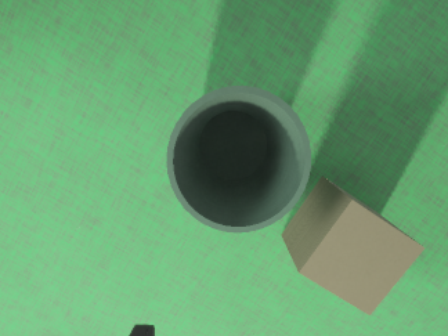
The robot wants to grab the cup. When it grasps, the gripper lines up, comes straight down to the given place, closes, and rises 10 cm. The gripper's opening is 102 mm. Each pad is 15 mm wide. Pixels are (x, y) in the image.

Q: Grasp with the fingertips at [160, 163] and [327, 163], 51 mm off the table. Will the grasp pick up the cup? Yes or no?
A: Yes
